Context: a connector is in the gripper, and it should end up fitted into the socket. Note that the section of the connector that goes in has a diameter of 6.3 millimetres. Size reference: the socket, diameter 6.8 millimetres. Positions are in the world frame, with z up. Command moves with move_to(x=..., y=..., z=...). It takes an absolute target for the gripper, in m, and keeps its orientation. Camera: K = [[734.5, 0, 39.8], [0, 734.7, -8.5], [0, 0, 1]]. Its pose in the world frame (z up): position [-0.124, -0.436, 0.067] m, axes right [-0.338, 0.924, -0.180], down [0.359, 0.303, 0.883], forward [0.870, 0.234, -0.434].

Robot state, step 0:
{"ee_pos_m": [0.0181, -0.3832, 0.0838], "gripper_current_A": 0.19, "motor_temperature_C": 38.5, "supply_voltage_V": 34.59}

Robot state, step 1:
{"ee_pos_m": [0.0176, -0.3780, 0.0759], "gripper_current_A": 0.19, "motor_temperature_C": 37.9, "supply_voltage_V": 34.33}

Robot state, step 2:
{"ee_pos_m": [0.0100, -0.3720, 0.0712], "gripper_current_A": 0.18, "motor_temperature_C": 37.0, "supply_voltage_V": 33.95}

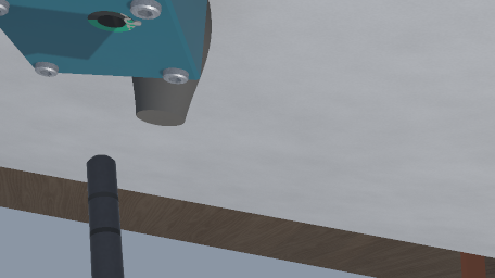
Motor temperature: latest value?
37.0 C
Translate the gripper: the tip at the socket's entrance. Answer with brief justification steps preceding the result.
Now at [0.0100, -0.3720, 0.0712]
Move by [-0.0014, -0.0030, -0.0318]
x: 0.0100 - 0.0014 = 0.0086
y: -0.3720 - 0.0030 = -0.3750
z: 0.0712 - 0.0318 = 0.0394
Answer: move_to(x=0.0086, y=-0.3750, z=0.0394)
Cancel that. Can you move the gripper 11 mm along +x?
move_to(x=0.0210, y=-0.3720, z=0.0712)
